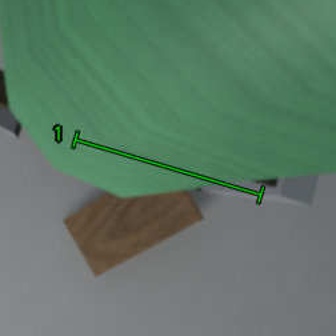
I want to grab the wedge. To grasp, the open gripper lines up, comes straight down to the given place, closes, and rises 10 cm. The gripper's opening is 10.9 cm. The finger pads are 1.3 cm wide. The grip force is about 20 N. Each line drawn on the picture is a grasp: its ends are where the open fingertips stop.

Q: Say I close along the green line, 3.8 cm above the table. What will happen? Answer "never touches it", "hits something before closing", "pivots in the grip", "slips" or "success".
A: slips
